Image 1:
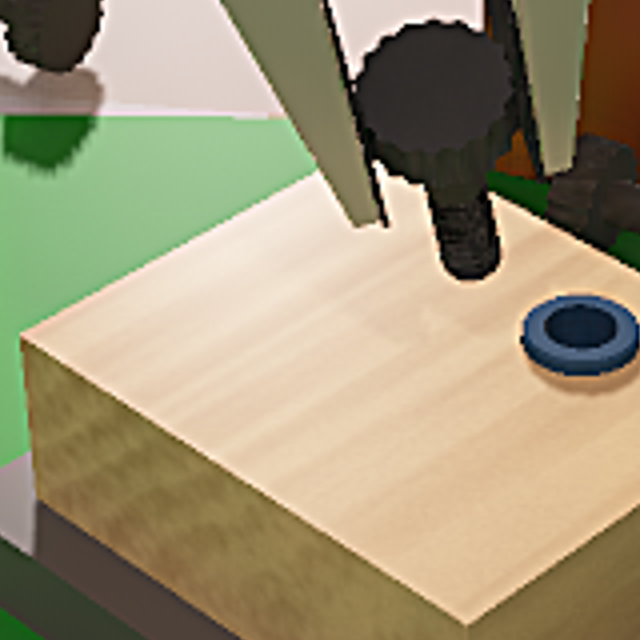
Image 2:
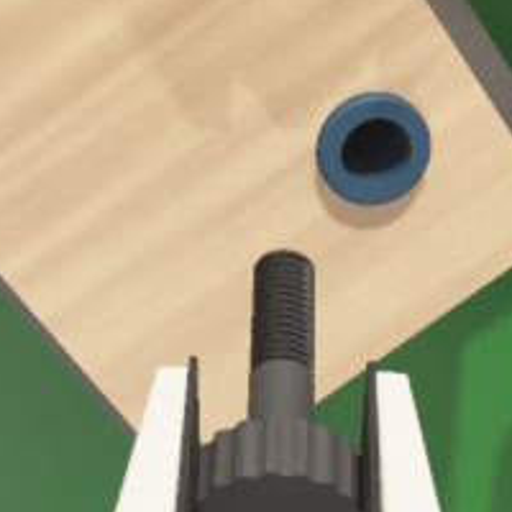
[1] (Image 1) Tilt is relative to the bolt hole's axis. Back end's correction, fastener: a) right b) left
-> a
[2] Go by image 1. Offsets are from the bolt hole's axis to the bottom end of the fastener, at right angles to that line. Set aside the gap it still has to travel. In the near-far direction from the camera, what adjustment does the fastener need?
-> Move it farther from the camera.
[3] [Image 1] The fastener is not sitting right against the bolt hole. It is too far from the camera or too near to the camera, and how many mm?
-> Too near to the camera, by 8.7 mm.
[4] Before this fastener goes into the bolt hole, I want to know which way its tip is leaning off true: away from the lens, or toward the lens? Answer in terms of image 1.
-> Away from the lens
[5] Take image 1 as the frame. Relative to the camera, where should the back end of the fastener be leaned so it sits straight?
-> Away from the camera
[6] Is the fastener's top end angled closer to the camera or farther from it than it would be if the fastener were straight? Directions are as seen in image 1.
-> It's angled closer to the camera.
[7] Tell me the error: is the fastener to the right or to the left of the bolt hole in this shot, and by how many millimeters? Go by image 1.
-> To the left, 10.9 millimeters
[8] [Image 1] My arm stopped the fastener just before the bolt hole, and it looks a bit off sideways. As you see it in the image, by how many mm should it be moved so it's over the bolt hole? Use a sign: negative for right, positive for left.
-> -10.9 mm
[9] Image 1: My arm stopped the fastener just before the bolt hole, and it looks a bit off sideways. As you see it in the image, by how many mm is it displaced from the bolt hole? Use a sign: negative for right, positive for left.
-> +10.9 mm
